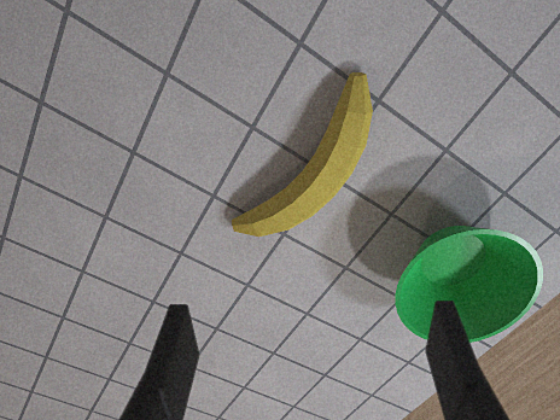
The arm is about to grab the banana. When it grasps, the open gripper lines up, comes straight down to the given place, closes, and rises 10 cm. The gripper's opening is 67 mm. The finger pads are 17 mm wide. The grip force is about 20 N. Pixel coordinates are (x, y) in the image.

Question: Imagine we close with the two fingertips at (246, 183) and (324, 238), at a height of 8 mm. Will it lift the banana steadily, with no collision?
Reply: Yes
